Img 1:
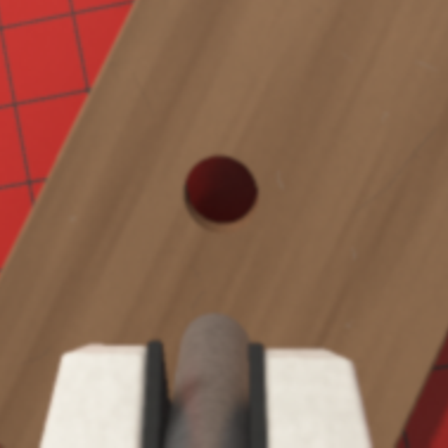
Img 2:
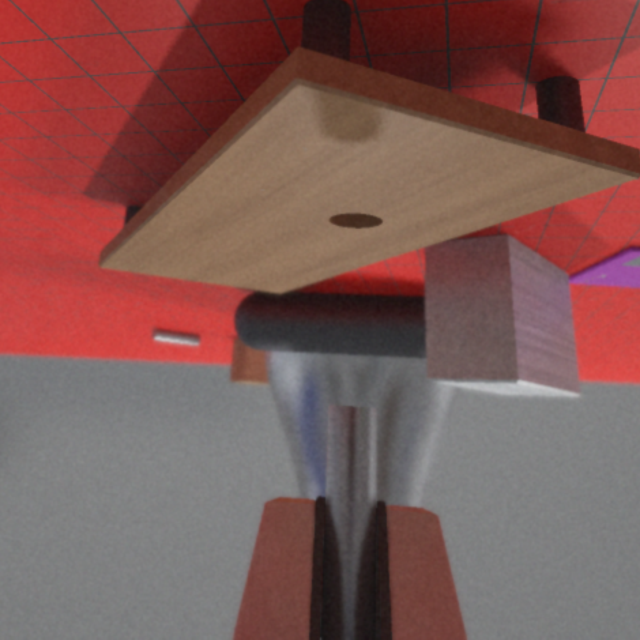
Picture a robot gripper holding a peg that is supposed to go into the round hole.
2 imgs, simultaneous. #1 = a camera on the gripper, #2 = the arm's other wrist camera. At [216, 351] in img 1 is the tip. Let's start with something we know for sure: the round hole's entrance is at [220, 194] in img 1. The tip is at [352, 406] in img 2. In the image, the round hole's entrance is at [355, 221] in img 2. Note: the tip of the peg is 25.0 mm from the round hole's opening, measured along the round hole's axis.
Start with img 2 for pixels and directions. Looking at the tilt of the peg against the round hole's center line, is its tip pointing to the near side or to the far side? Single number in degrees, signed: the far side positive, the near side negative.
0
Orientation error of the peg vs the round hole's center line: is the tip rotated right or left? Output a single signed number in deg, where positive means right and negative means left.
0
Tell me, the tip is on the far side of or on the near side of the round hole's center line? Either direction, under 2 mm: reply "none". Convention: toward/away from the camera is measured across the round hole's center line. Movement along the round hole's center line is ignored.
near side
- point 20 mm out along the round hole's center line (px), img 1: [214, 253]
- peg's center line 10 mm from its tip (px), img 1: [211, 406]
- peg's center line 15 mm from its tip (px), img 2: [349, 550]
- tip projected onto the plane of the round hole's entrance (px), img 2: [356, 208]
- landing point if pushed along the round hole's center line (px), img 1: [224, 256]
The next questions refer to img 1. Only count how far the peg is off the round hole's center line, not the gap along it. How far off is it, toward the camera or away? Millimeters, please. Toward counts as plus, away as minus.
-6.0 mm
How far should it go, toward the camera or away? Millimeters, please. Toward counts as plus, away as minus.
+6.0 mm
